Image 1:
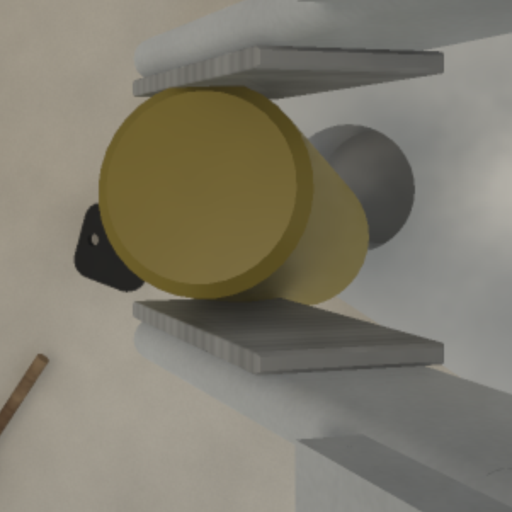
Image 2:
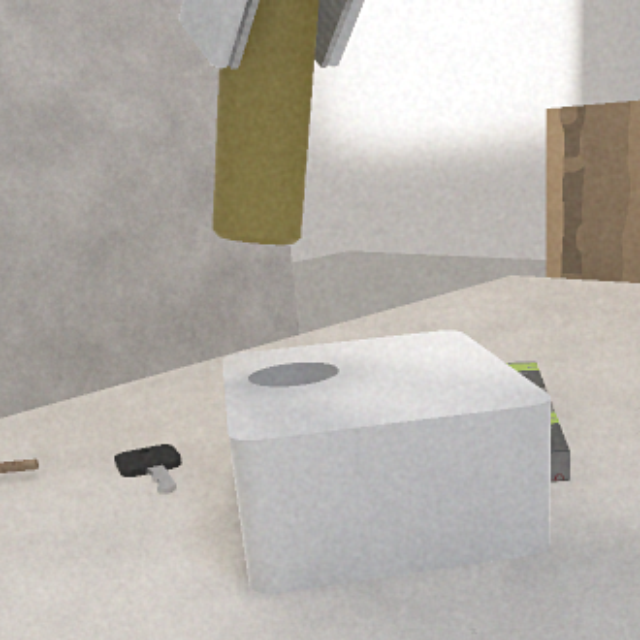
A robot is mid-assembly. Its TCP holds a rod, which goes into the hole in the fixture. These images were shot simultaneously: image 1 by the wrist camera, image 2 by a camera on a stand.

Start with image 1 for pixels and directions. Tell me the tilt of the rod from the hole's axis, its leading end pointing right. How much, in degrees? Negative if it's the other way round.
-6
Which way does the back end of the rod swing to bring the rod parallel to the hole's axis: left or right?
Left
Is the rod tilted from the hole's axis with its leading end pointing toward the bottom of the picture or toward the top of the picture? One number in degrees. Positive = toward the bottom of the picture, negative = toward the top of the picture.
+8
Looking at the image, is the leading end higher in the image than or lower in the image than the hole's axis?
Lower
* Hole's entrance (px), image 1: (347, 188)
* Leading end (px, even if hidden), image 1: (297, 236)
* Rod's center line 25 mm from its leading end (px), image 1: (275, 225)
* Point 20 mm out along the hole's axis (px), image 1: (327, 190)
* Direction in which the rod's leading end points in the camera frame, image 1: [0.35, 0.14, 0.92]
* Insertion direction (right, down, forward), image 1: [0.46, 0.00, 0.89]
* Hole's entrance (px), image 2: (293, 373)
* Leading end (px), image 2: (256, 239)
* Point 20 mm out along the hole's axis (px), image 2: (287, 315)
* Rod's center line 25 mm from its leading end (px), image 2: (261, 155)
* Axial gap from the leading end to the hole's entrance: 46.2 mm
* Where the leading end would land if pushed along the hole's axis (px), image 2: (273, 379)
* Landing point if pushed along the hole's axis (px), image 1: (347, 224)
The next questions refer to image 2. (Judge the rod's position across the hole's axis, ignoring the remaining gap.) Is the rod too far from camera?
No
